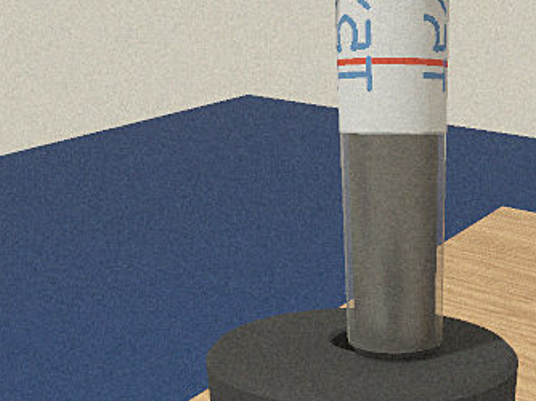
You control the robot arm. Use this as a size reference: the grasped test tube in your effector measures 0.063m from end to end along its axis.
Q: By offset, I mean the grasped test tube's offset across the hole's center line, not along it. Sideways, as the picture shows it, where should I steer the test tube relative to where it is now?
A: Further left
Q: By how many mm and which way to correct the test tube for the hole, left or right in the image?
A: 2.3 mm left
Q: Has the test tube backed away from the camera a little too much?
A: No
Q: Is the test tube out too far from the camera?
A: No
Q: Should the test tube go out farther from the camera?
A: Yes
